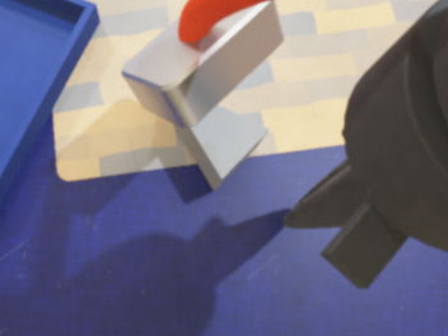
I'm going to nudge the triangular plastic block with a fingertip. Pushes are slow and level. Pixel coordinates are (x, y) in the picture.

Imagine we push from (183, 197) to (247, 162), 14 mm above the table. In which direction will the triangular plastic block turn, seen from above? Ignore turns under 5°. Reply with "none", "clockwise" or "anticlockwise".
anticlockwise

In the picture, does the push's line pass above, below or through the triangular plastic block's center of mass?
Below it

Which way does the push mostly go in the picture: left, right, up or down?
right
